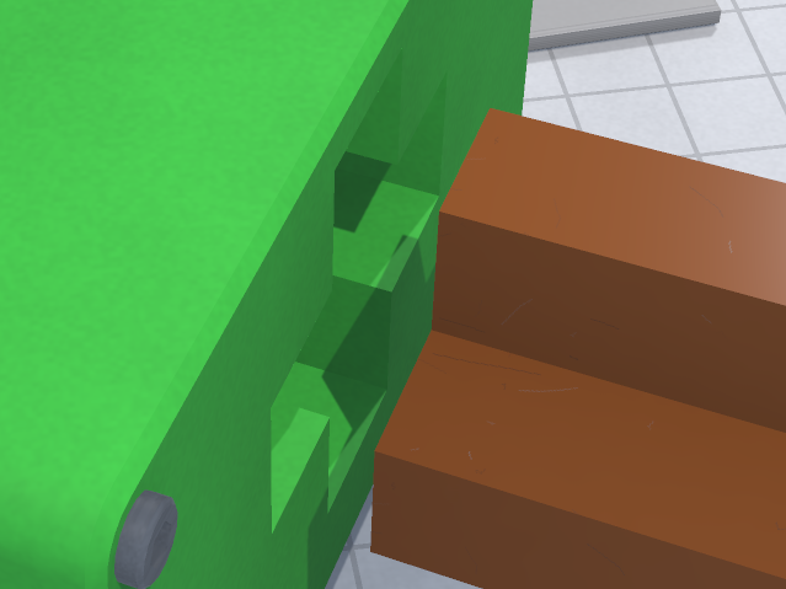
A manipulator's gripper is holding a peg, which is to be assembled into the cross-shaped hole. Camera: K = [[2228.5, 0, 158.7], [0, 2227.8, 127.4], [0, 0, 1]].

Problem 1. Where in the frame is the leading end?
(452, 328)

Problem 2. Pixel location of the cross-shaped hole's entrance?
(363, 291)

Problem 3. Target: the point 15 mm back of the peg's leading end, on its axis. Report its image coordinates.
(620, 377)

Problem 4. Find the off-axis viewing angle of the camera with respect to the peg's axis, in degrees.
80

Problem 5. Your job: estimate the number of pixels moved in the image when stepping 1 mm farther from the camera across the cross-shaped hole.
2.5

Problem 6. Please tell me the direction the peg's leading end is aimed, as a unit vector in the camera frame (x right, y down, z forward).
[-0.91, -0.25, 0.32]

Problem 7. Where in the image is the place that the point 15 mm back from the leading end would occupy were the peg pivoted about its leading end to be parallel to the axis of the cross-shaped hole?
(620, 377)

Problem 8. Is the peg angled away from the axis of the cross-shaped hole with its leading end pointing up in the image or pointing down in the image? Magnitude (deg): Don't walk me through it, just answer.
0°

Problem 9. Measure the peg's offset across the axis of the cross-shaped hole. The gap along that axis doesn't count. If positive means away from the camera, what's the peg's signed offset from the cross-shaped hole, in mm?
-1 mm

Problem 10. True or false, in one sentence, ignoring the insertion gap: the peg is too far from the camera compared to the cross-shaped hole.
False, it is not too far from the camera.

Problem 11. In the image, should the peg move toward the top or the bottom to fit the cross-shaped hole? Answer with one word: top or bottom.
top
